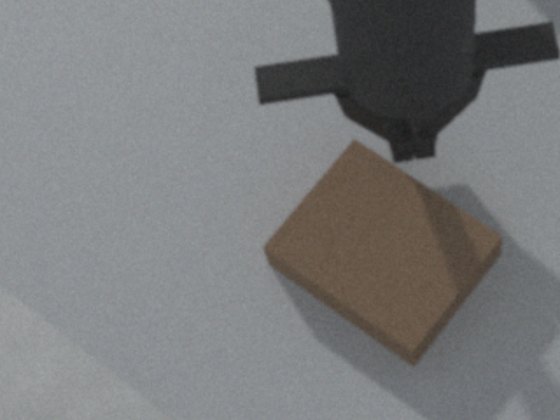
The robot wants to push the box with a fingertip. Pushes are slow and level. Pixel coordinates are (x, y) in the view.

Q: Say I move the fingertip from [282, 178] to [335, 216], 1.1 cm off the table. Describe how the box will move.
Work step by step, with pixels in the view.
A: In the view, it goes mostly right.
The center of mass is at [383, 250].
The push's line passes through the center of mass.
Pushing right, through the center of mass, slides it with almost no turn.
Answer: It slides along with almost no turn.
